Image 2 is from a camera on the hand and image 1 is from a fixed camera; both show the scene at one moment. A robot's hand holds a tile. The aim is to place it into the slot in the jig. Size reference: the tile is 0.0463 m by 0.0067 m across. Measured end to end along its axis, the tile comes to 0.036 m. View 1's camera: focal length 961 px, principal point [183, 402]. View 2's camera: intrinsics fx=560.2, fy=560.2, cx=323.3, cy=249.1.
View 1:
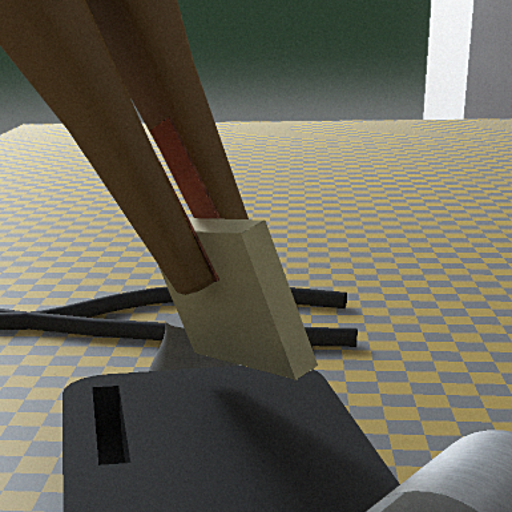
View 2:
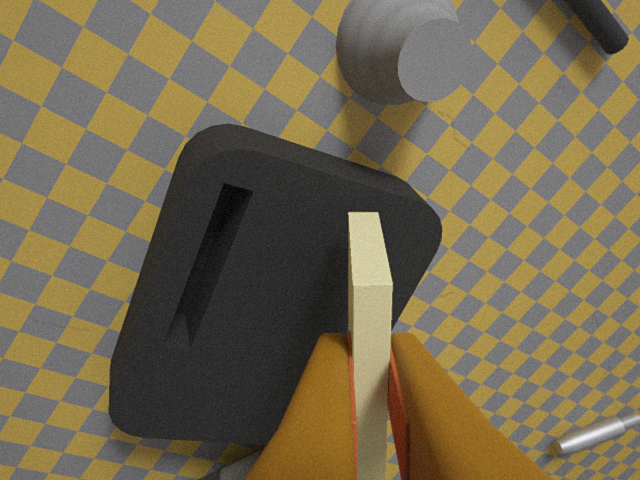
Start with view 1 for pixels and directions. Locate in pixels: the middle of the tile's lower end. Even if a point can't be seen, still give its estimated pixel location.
[251, 359]
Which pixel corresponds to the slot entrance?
[109, 421]
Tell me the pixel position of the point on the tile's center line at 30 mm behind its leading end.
[208, 249]
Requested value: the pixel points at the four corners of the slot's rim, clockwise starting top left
[92, 387], [118, 385], [130, 462], [98, 465]
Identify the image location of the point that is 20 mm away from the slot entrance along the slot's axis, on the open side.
[105, 343]
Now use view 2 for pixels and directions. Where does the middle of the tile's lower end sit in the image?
[362, 300]
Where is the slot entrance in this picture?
[205, 272]
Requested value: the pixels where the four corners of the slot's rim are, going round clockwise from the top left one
[223, 182], [253, 191], [190, 349], [162, 345]
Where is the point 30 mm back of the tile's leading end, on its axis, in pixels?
[368, 374]
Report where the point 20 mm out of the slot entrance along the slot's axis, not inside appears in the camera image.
[217, 325]
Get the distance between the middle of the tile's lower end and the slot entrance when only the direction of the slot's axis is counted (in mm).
11.0 mm
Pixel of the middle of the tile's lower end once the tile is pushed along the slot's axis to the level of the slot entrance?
[347, 276]
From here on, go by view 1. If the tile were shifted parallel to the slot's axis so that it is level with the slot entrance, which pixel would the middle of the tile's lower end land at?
[251, 400]
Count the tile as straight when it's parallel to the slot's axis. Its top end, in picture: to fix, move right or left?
right
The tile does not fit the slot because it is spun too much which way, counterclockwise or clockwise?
counterclockwise
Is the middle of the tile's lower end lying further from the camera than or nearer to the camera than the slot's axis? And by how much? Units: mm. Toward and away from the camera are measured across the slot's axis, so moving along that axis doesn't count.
Further, 11.1 mm
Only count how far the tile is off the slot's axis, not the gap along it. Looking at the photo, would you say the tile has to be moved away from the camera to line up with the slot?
No
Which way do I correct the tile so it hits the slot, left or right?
left
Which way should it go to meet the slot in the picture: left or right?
Left
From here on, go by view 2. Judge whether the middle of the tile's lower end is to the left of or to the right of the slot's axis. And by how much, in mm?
Right, 32.3 mm
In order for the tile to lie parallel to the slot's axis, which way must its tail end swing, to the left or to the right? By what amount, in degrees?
Right, 15°
